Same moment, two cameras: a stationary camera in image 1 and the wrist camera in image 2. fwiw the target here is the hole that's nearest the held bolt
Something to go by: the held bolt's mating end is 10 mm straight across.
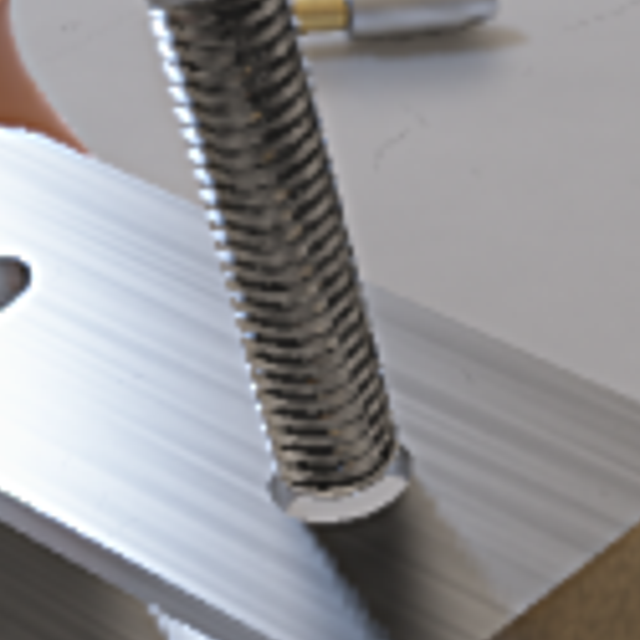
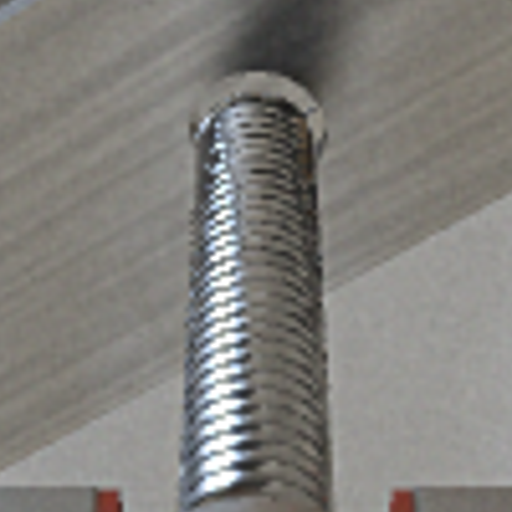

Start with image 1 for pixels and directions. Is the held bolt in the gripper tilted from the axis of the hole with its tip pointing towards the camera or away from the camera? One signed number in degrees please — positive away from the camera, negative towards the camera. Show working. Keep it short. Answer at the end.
If it were straight, the held bolt would be seen about 55° from end-on
It's seen about 50° from end-on
Its rear end leans 55 - 50 = 5° towards the camera, so its tip points away from the camera
Answer: 5
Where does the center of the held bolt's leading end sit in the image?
(338, 459)
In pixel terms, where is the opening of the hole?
(341, 476)
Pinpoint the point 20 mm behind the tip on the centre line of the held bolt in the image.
(286, 257)
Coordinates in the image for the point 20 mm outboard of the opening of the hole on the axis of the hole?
(289, 262)
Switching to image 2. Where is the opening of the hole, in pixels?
(258, 132)
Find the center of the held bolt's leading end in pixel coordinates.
(255, 140)
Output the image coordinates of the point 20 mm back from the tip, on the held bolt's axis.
(255, 278)
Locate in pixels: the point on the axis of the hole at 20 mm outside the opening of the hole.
(236, 265)
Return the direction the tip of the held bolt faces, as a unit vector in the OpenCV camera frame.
[0.00, -0.49, 0.87]
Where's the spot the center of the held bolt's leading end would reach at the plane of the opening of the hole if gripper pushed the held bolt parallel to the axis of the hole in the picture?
(257, 131)
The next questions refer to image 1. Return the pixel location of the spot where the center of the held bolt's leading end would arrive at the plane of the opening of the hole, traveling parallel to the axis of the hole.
(342, 475)
